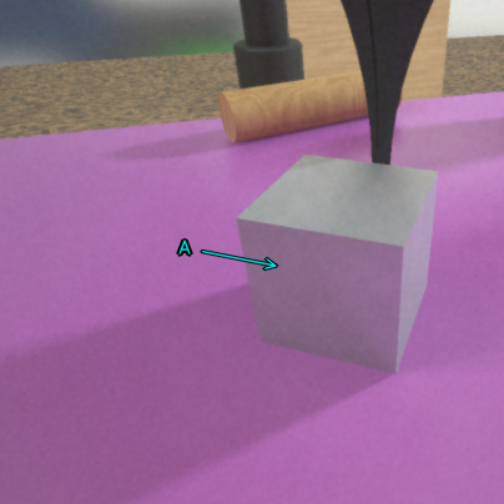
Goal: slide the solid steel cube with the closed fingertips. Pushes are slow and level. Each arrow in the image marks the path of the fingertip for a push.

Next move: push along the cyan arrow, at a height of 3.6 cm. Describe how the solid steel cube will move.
It slides, and turns counterclockwise by about 15° (seen from above).
